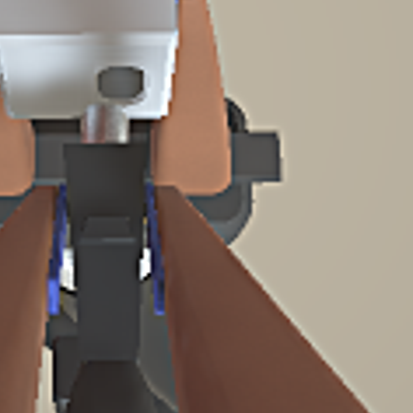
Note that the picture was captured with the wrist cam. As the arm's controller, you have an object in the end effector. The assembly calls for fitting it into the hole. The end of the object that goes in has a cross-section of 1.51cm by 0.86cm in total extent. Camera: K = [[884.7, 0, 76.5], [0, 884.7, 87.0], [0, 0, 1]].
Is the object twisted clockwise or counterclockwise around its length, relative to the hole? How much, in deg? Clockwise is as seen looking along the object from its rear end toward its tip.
0 degrees
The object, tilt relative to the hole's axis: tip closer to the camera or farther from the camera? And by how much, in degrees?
0 degrees
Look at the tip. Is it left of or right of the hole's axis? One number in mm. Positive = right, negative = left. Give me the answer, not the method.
-3.4
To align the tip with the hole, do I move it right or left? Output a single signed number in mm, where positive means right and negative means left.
3.4
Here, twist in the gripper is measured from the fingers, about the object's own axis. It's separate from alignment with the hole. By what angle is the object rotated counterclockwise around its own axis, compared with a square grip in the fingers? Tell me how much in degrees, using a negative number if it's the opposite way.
0
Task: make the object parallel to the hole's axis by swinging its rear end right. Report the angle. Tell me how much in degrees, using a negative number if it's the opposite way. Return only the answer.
0
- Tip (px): [104, 118]
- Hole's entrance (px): [120, 86]
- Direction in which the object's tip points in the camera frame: [-0.01, -0.88, 0.47]
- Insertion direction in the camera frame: [0.00, -0.89, 0.47]
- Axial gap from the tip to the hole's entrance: 7.5 mm
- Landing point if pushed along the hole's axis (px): [103, 83]
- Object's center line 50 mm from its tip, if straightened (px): [107, 391]
